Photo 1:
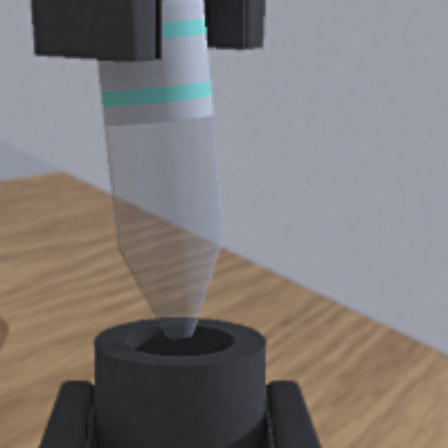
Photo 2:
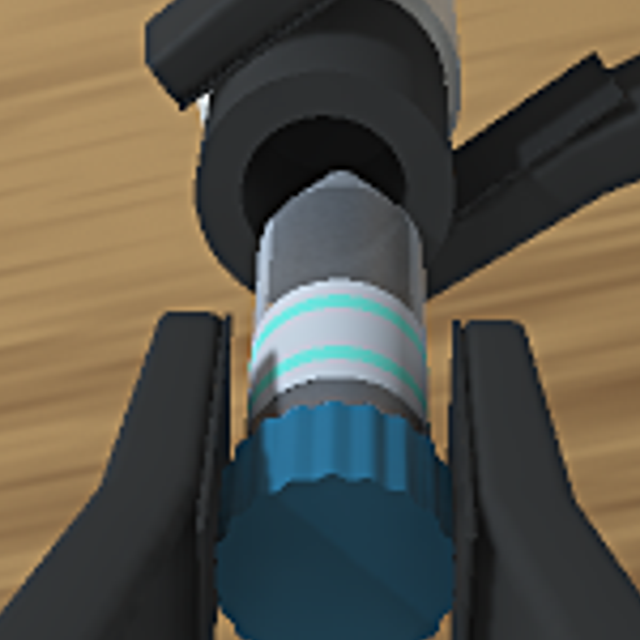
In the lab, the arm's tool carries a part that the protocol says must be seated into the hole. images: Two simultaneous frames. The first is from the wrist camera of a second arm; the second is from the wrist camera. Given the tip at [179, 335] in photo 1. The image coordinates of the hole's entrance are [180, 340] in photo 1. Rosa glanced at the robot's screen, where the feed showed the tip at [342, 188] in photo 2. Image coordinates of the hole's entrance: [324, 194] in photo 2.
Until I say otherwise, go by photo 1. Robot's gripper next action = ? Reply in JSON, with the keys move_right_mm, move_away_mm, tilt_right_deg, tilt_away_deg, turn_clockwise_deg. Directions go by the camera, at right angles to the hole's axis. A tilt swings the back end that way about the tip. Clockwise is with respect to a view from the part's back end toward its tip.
{"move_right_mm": 0.1, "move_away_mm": 1.9, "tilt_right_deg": 5, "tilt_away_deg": -4, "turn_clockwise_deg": 0}
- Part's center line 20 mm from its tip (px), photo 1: [164, 185]
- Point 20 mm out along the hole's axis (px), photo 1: [180, 192]
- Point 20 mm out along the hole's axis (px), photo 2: [320, 283]
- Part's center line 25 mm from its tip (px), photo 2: [339, 333]
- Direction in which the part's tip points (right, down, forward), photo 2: [0.02, -0.52, 0.86]
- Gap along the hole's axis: 1.2 mm
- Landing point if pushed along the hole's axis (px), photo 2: [342, 183]
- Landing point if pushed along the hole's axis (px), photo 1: [179, 344]

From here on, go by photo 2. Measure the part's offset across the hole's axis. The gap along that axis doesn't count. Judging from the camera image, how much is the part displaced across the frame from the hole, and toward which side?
1.6 mm toward the right

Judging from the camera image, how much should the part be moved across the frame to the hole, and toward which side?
1.6 mm toward the left
